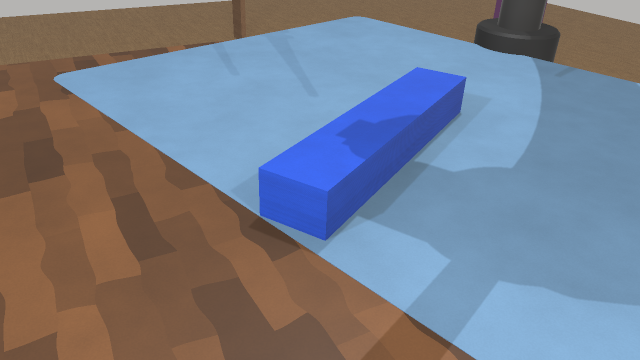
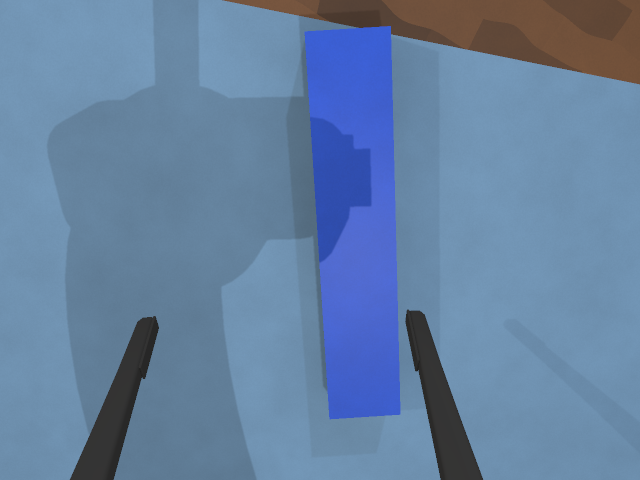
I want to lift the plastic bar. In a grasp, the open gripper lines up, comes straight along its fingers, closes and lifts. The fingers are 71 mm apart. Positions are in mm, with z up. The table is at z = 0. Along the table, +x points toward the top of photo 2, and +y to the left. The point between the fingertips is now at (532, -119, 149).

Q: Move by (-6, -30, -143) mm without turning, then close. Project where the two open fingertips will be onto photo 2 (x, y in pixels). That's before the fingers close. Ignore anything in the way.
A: (284, 227) and (412, 224)

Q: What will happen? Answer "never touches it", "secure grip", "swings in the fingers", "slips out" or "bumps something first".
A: secure grip
